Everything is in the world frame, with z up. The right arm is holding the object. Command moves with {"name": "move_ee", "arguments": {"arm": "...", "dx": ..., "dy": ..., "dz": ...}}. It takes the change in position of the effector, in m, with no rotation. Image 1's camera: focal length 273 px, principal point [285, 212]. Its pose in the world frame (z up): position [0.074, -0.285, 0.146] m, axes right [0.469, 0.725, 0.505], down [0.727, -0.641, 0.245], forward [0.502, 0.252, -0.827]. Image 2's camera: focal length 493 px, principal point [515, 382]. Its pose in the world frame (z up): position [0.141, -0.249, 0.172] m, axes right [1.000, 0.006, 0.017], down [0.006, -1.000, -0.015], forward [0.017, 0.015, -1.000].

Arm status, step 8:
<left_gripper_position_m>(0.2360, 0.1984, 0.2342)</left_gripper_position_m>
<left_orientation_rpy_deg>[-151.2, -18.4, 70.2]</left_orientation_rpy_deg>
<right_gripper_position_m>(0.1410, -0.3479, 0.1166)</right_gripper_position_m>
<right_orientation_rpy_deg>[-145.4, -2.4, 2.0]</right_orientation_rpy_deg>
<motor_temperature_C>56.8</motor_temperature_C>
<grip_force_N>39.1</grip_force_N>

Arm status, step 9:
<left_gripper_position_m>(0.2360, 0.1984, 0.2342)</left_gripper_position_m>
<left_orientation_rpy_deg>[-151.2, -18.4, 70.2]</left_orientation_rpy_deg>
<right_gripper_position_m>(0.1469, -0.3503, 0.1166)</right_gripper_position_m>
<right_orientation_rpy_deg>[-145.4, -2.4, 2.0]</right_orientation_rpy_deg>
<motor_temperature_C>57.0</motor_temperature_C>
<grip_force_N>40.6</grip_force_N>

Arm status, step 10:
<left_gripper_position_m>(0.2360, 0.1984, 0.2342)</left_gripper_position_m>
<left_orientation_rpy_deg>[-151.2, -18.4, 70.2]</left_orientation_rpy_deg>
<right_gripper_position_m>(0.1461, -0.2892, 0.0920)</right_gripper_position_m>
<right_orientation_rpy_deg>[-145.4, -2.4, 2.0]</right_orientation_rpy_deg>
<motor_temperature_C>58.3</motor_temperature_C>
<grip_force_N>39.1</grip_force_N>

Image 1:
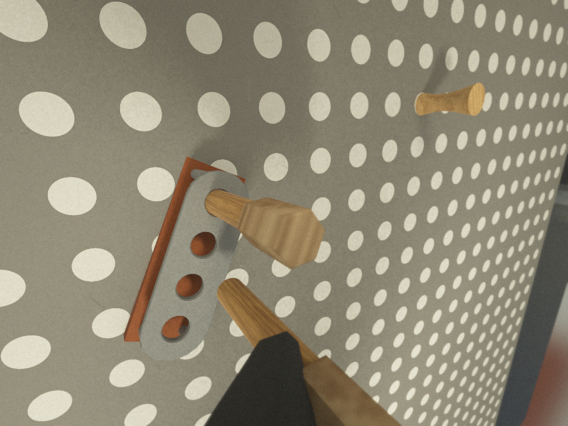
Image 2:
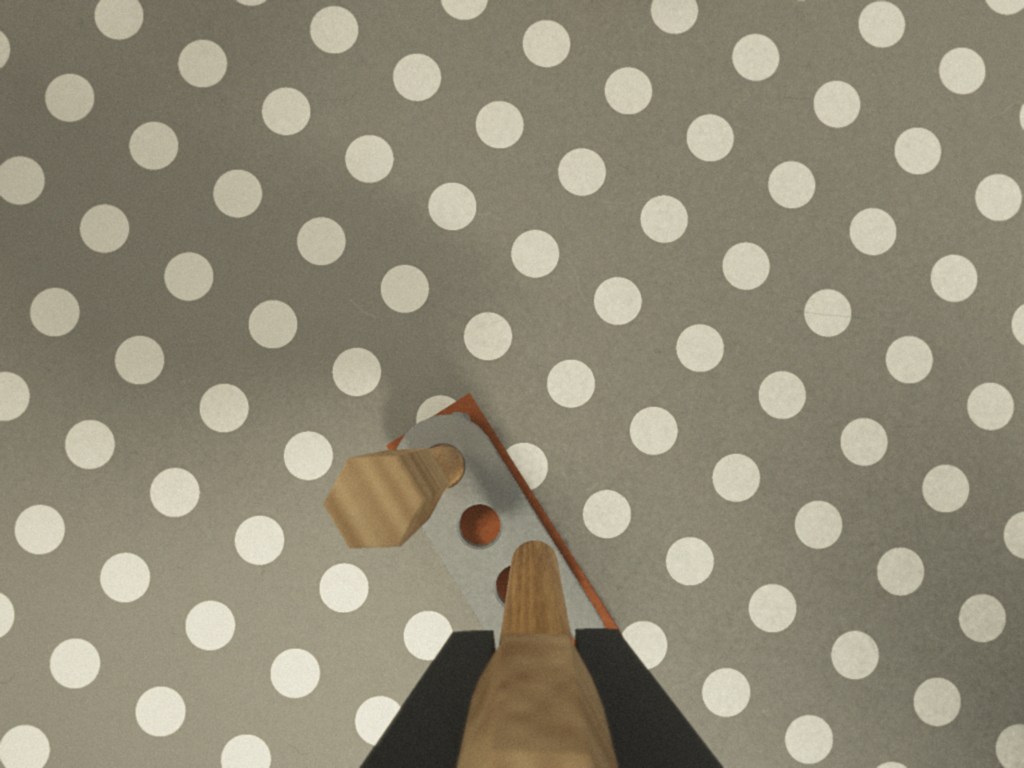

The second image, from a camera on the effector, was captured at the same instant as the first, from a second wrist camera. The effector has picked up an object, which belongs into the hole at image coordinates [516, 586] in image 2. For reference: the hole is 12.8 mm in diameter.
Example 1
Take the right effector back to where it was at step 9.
{"name": "move_ee", "arguments": {"arm": "right", "dx": 0.0008, "dy": -0.0611, "dz": 0.0246}}
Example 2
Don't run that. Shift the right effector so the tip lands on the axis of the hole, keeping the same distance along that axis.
{"name": "move_ee", "arguments": {"arm": "right", "dx": -0.0051, "dy": -0.0121, "dz": 0.0006}}
